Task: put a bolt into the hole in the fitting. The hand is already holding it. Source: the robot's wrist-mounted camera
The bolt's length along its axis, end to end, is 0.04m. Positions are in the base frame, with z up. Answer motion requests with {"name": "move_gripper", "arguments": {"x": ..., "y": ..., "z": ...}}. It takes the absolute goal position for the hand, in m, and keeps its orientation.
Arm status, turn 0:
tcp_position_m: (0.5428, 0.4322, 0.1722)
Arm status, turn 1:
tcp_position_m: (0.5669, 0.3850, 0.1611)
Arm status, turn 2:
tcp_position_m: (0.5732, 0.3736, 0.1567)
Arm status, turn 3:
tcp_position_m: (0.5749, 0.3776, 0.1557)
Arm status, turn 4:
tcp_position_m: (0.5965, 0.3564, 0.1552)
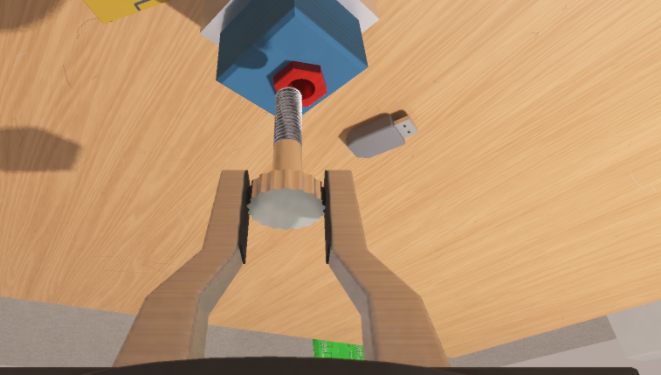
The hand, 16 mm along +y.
{"name": "move_gripper", "arguments": {"x": 0.5965, "y": 0.3724, "z": 0.1552}}

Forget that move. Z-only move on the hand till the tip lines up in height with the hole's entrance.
{"name": "move_gripper", "arguments": {"x": 0.5965, "y": 0.3564, "z": 0.1445}}
